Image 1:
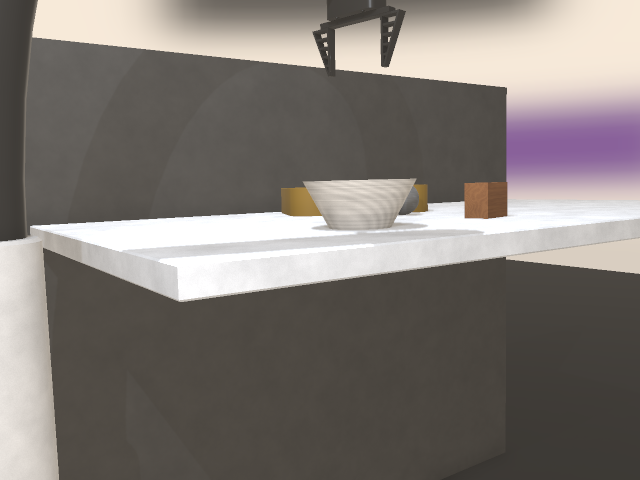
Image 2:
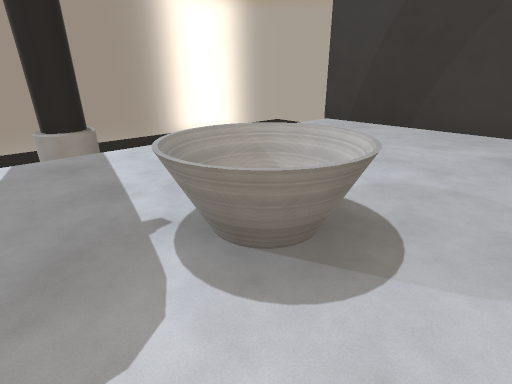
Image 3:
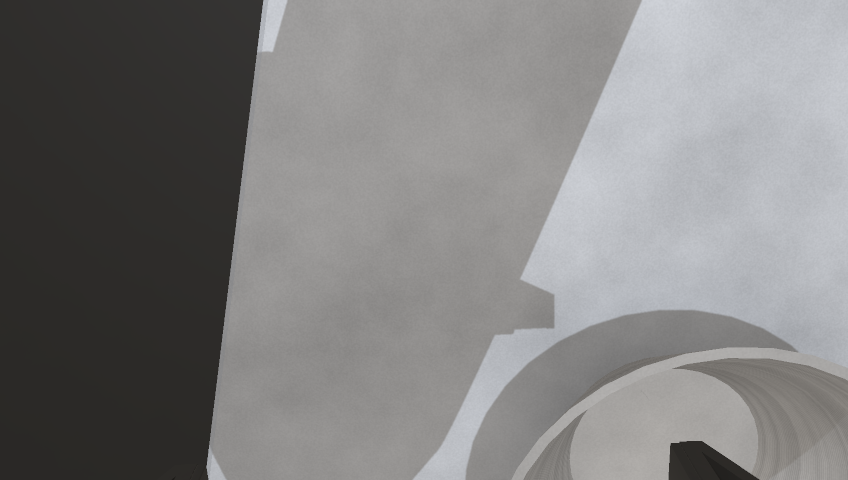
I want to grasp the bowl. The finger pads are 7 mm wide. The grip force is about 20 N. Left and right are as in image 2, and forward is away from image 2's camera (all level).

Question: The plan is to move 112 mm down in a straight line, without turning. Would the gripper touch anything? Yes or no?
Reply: No
